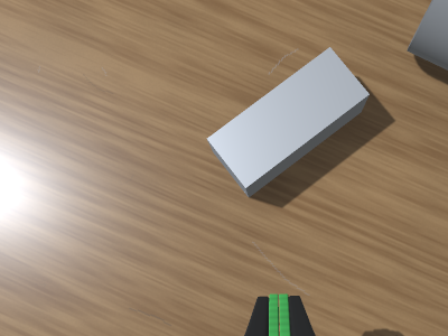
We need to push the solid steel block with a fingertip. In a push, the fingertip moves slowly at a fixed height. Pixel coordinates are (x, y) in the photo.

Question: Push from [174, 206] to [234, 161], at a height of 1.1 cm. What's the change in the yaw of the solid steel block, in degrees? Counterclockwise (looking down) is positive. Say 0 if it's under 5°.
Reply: 0
